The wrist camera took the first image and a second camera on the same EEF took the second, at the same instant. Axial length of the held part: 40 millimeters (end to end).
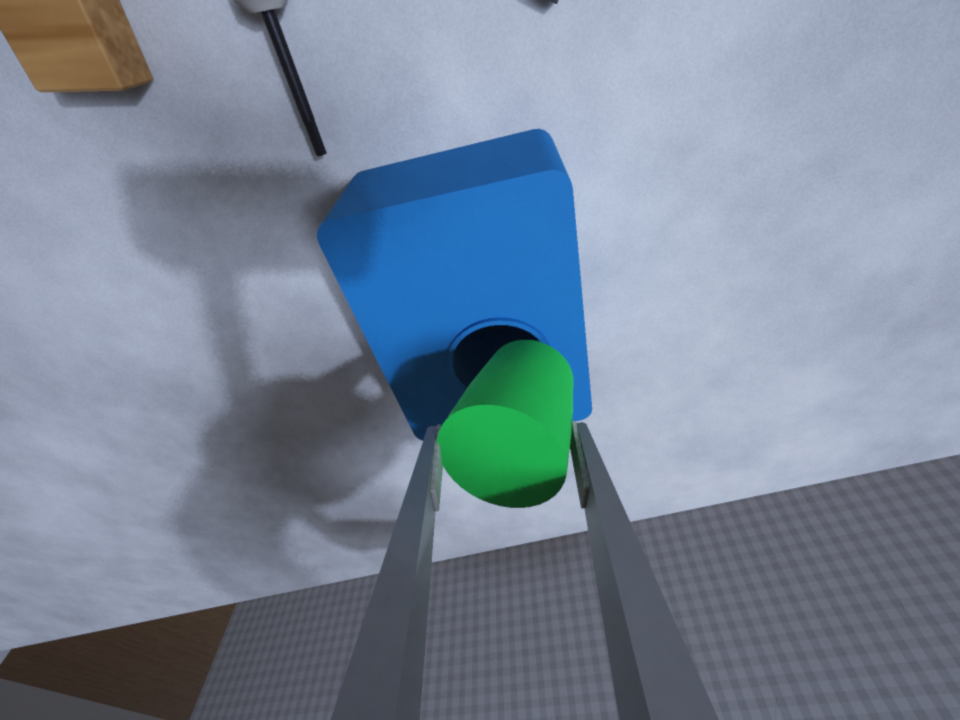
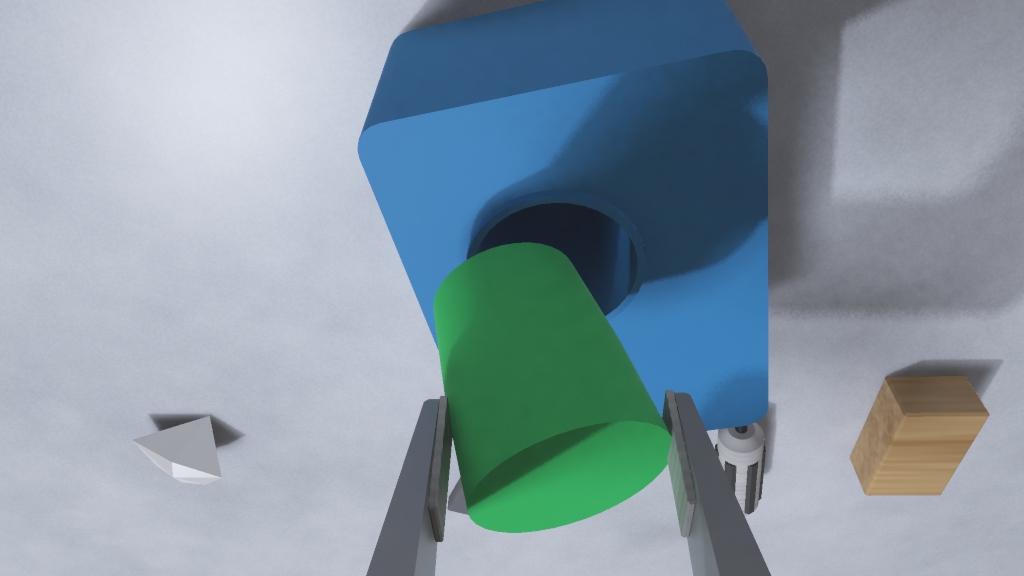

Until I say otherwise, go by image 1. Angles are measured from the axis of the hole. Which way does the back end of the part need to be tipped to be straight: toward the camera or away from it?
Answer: The back end needs to be tipped away from the camera.
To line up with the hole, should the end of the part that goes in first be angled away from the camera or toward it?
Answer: toward
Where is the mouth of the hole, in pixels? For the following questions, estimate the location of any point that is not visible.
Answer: (499, 363)
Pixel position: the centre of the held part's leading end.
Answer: (530, 377)
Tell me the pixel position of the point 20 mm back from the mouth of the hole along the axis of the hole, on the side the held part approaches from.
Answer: (501, 405)
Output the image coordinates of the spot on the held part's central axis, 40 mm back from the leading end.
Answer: (499, 459)
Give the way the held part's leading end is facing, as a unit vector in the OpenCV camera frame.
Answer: [0.29, -0.49, 0.82]
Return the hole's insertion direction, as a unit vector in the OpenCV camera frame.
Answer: [0.01, -0.65, 0.76]
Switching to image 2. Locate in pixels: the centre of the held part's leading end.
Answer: (505, 295)
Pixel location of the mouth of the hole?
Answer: (555, 271)
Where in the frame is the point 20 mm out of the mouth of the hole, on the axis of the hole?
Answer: (559, 340)
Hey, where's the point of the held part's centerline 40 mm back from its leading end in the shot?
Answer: (572, 480)
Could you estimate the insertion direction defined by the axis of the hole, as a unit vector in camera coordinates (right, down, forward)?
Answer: [0.01, -0.65, 0.76]
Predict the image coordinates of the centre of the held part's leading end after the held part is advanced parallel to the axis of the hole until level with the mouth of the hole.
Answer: (506, 271)
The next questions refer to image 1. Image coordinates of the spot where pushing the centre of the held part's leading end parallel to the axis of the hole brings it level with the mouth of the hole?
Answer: (528, 363)
